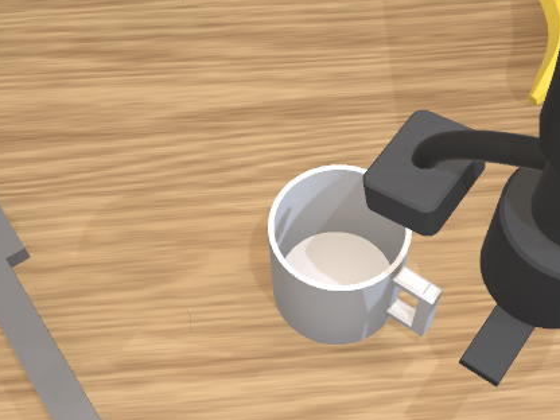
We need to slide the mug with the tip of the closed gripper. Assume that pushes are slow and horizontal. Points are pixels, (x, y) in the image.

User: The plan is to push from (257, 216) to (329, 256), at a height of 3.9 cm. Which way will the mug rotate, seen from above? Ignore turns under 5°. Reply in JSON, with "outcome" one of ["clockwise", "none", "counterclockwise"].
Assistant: {"outcome": "none"}
